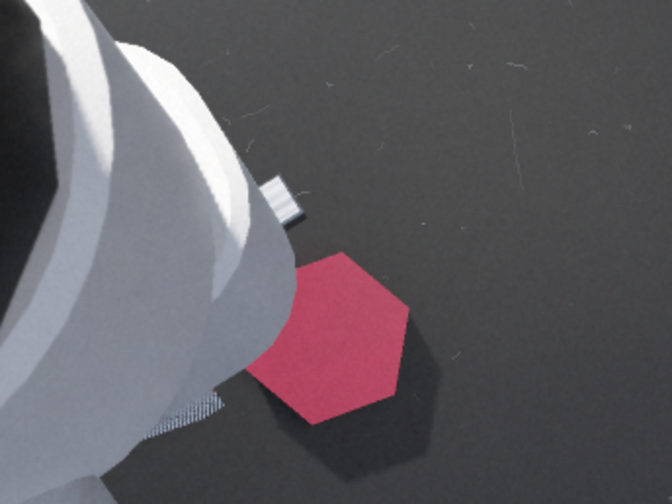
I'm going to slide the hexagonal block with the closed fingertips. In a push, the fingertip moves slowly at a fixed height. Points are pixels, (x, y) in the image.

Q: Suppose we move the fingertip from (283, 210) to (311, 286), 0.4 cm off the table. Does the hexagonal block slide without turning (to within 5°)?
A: Yes.
